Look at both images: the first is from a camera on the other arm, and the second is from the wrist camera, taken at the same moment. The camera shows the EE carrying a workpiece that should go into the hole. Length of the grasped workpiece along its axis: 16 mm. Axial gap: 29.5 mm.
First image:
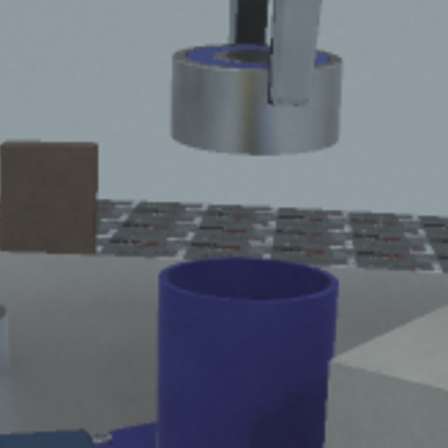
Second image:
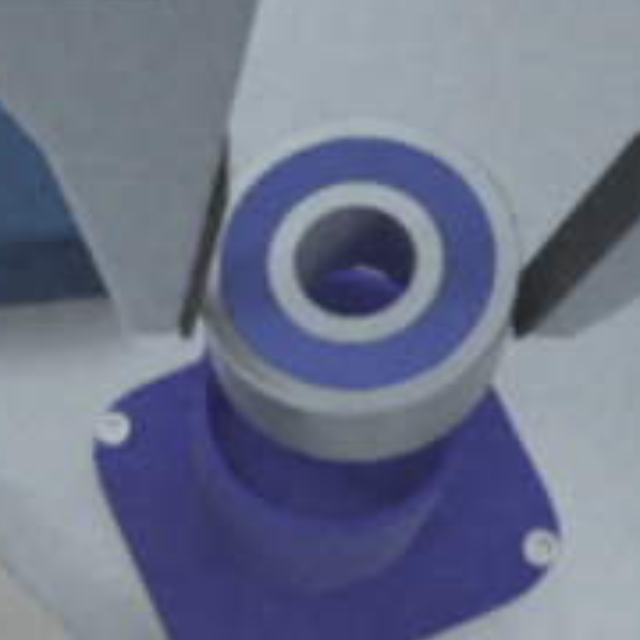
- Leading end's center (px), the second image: (354, 320)
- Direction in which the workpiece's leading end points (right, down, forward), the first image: [-0.04, 0.91, 0.42]
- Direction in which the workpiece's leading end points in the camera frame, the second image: [0.17, 0.23, 0.96]
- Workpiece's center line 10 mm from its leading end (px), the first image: (256, 86)
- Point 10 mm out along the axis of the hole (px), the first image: (250, 230)

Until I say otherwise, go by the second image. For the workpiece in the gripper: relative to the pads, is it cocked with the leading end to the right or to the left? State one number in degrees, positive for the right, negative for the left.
11
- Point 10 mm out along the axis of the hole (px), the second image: (339, 374)
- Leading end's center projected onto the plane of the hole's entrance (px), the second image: (333, 399)
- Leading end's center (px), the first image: (255, 135)
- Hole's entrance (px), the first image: (248, 277)
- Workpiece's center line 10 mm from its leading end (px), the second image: (354, 285)
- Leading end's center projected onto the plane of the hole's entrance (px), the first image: (249, 277)
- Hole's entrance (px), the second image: (333, 398)

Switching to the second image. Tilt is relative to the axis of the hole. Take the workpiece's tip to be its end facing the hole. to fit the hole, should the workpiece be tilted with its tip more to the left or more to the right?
left

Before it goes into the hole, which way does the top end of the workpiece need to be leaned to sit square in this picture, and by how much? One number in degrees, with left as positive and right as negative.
-6°
